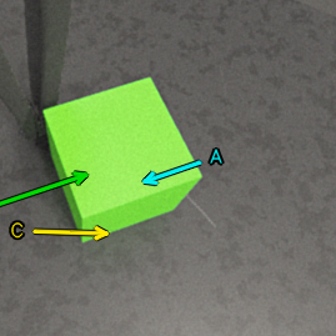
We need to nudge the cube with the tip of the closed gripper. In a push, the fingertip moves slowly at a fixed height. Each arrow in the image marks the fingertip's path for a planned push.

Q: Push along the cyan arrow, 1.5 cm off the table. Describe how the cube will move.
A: It slides, and turns clockwise by about 10° (seen from above).
